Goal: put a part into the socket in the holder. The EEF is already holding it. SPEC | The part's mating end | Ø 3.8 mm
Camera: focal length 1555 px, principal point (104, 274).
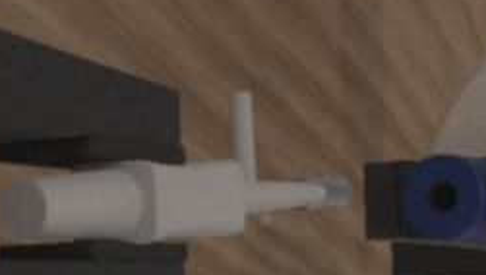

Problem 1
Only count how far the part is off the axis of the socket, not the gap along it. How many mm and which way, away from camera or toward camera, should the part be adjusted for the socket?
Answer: 4.8 mm toward the camera.
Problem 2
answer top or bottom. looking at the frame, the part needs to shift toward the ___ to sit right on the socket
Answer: top
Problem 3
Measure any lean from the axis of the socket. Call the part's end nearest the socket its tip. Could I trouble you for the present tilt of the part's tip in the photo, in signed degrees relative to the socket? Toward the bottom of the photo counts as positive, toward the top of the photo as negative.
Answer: -3.4°
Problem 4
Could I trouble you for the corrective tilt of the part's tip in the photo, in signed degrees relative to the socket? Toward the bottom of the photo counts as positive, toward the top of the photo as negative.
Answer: +3.4°
